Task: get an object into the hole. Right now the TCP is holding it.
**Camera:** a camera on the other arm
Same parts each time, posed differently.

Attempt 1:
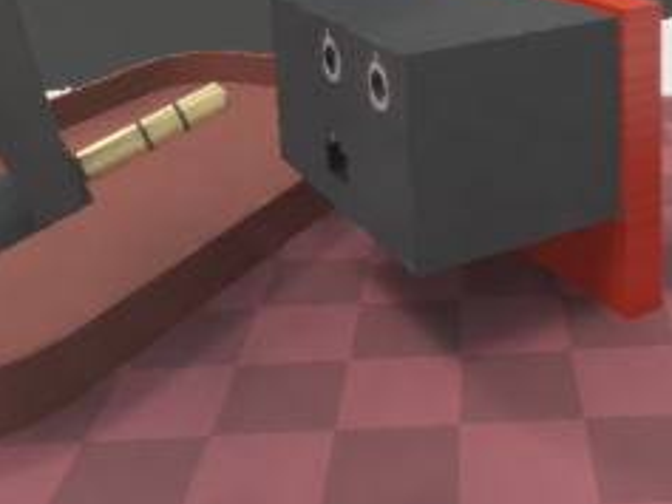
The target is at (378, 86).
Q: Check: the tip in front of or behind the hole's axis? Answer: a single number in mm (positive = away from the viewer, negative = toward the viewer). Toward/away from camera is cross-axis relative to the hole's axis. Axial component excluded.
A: +10.9
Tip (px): (224, 94)
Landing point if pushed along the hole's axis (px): (355, 70)
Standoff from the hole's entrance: 28.4 mm

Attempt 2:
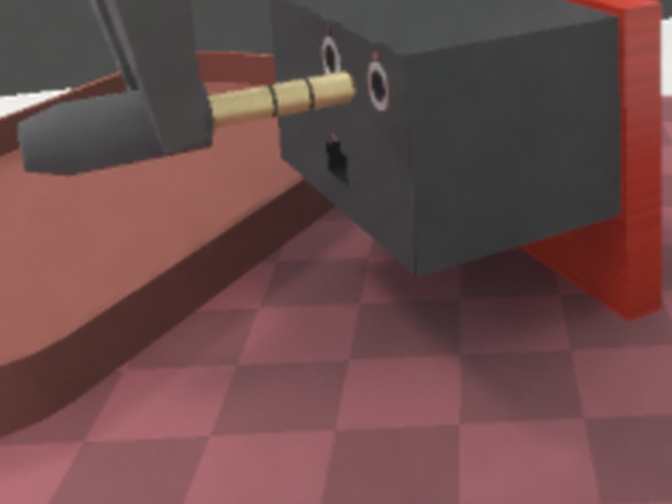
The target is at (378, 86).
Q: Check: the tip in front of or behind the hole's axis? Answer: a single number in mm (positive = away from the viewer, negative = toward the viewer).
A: +3.0
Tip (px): (351, 86)
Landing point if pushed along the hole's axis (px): (371, 82)
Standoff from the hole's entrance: 4.6 mm

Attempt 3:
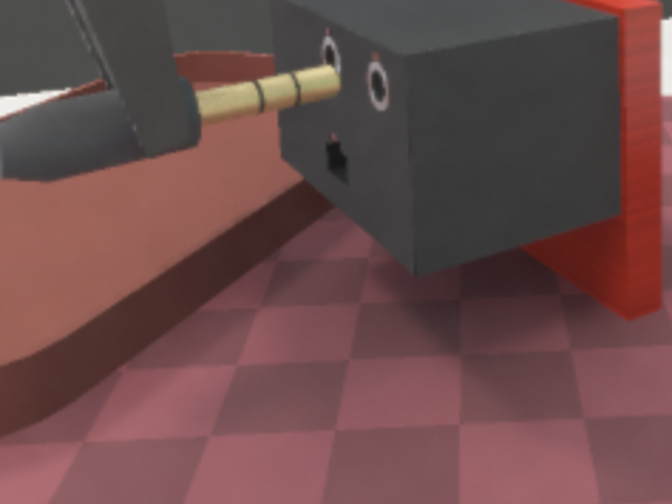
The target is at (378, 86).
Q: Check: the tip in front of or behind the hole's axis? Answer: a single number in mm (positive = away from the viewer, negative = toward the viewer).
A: -1.6
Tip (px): (335, 80)
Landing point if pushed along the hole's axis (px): (378, 71)
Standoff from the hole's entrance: 9.5 mm

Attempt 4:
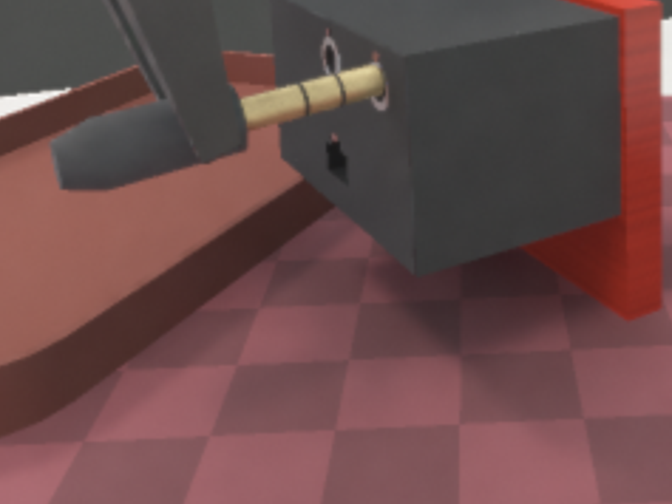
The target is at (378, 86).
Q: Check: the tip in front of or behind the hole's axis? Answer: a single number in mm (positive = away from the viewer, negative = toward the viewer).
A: -2.5
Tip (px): (380, 78)
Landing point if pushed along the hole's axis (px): (381, 78)
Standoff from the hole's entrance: 0.3 mm

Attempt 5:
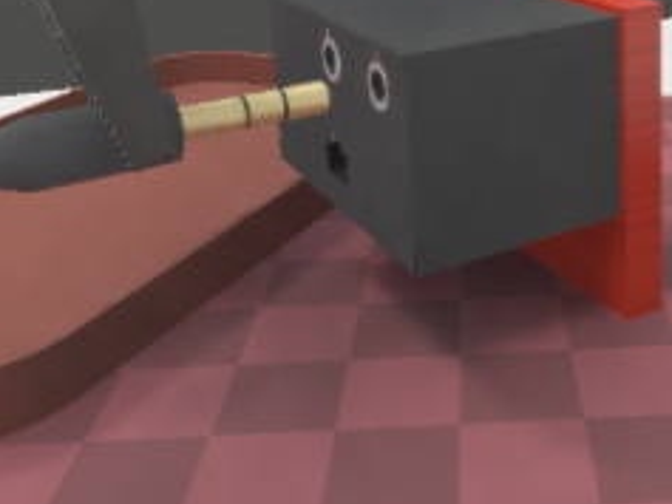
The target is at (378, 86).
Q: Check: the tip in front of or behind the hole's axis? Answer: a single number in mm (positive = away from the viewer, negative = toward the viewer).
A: 0.0
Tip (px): (326, 96)
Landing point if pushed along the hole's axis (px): (378, 86)
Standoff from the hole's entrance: 11.2 mm

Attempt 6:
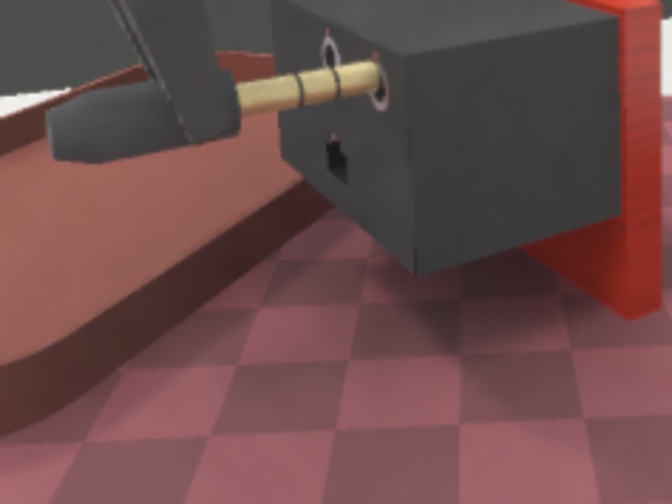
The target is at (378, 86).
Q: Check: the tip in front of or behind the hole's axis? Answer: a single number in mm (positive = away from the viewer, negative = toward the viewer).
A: -0.7
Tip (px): (376, 75)
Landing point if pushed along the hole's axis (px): (377, 75)
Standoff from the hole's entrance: 0.2 mm

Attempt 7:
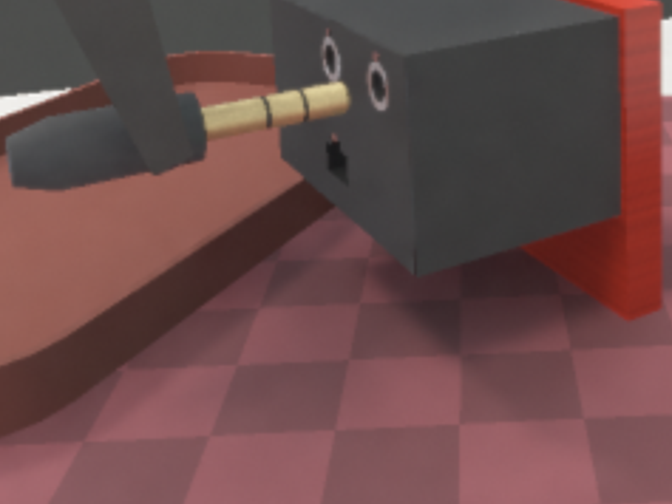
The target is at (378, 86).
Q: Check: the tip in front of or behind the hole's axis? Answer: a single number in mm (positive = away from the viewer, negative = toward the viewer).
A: +0.8
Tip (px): (345, 97)
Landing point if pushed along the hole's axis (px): (377, 90)
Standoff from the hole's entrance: 7.0 mm

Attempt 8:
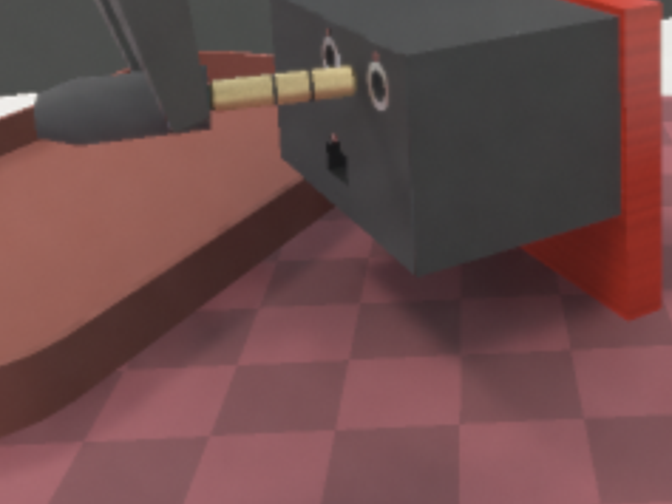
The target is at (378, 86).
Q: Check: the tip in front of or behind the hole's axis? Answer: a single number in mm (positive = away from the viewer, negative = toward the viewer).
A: +8.9
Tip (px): (354, 80)
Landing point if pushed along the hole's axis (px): (360, 79)
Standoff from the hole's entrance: 1.3 mm
